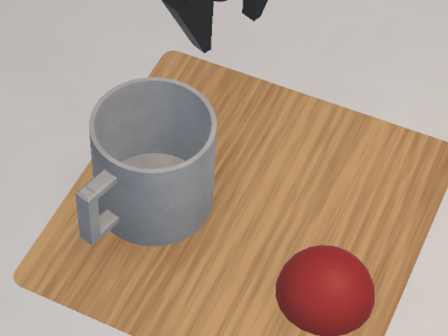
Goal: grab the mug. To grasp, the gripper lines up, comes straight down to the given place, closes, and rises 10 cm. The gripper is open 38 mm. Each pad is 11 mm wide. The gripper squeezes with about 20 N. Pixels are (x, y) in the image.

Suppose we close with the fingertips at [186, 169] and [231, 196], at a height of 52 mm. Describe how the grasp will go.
It's held firmly, and lifts cleanly.
